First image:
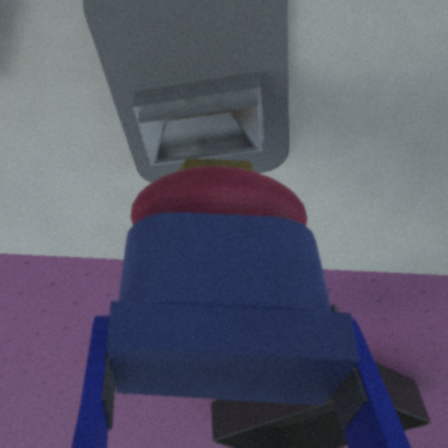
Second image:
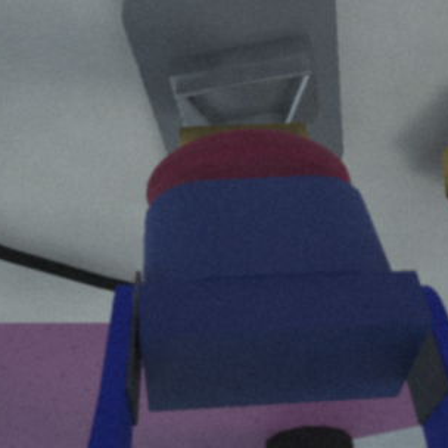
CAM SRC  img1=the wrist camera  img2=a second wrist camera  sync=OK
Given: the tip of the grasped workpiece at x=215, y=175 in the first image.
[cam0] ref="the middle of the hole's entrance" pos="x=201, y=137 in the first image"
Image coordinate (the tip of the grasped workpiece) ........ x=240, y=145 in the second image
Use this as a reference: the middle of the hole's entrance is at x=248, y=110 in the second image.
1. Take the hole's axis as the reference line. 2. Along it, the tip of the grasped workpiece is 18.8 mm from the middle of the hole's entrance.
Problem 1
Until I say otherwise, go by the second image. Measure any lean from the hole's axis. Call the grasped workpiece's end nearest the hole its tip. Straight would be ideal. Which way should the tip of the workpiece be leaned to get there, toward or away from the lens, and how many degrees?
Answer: Toward the lens, 1.9°

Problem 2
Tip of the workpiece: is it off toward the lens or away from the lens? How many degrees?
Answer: Away from the lens, 1.9°

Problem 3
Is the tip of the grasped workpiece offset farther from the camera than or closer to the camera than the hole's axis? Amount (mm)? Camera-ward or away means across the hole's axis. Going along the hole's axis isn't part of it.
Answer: closer, 2.7 mm

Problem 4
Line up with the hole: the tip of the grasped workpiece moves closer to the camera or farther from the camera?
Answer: farther

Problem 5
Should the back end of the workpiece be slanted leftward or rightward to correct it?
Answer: It should be slanted leftward.

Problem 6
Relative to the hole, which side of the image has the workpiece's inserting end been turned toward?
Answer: Left

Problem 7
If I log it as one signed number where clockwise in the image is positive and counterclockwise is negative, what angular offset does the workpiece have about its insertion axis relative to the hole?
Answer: 11.6°
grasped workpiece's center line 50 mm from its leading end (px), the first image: x=221, y=306
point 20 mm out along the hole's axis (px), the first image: x=203, y=174
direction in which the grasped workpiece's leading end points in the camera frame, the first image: [0.06, -0.71, 0.70]
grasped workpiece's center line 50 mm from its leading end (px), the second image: x=266, y=287
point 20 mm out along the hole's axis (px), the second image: x=255, y=152
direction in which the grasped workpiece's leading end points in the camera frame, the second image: [-0.06, -0.60, 0.80]
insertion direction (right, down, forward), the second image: [-0.03, -0.63, 0.78]
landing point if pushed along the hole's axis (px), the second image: x=235, y=105
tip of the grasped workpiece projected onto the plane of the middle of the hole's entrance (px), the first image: x=212, y=141

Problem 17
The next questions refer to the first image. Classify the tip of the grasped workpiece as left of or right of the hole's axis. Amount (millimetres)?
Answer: right, 4.2 mm

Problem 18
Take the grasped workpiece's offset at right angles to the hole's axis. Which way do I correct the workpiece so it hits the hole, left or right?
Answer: left
